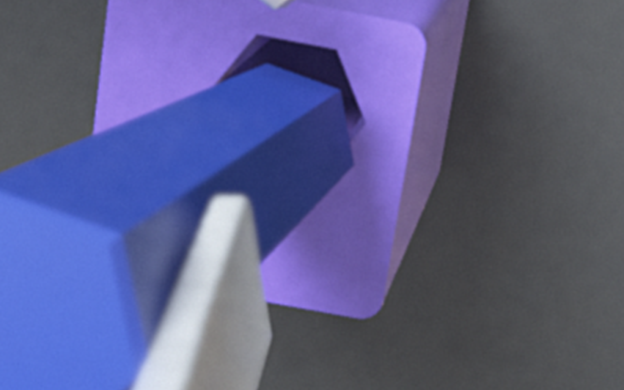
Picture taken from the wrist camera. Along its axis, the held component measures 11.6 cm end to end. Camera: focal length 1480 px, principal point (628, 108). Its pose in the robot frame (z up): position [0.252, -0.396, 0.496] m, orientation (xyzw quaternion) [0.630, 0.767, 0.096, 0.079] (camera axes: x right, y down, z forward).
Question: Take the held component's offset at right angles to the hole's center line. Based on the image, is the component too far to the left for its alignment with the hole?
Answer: No
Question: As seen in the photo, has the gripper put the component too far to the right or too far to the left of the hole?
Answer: It has put it too far to the right.
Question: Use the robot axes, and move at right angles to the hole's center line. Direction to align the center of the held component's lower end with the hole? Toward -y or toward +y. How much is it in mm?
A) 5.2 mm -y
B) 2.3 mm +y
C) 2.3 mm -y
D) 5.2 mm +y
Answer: C
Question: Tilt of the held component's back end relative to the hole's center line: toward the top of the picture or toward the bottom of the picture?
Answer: Up
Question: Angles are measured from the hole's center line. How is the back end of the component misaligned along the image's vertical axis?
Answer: Tilted up
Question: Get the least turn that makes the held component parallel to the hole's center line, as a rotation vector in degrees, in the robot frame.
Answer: [1, 8, 0]
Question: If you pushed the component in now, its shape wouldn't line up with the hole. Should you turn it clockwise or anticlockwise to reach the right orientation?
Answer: Turn it anticlockwise.
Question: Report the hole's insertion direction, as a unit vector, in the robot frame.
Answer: [0.00, 0.00, -1.00]
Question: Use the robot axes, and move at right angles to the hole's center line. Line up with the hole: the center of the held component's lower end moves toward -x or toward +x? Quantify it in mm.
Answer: 1.3 mm -x
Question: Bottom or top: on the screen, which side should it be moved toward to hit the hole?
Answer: top
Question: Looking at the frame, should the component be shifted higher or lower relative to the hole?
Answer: Higher
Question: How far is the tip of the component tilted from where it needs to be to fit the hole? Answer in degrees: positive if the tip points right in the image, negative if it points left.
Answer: -2°
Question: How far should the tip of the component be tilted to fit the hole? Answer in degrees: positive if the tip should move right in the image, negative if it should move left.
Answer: +2°
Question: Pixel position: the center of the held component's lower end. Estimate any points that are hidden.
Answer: (283, 138)
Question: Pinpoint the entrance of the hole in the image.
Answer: (287, 108)
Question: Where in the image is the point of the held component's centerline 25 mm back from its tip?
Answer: (249, 161)
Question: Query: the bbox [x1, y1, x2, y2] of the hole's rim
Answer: [211, 35, 362, 179]
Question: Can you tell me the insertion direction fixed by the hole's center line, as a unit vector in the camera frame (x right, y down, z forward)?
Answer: [0.00, -0.25, 0.97]
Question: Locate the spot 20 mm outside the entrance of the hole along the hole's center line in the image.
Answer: (257, 141)
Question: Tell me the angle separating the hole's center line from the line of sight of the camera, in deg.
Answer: 19
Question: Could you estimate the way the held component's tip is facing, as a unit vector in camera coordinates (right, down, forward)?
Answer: [-0.04, -0.11, 0.99]
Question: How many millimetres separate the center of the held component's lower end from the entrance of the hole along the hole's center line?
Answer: 12.1 mm
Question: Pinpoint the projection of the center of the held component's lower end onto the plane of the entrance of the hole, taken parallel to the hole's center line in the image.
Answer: (299, 118)
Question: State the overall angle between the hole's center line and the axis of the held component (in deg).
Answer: 8
